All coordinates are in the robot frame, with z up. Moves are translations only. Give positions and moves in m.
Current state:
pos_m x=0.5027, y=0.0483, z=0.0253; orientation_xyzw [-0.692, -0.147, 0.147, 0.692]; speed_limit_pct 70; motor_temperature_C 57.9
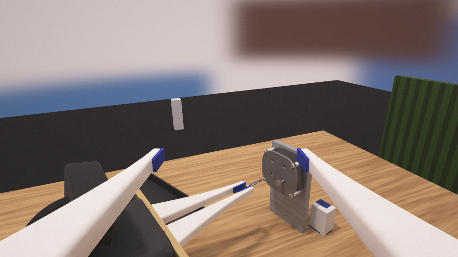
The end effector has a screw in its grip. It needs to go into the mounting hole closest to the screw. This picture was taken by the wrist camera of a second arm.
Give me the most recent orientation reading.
[-0.692, -0.147, 0.147, 0.692]
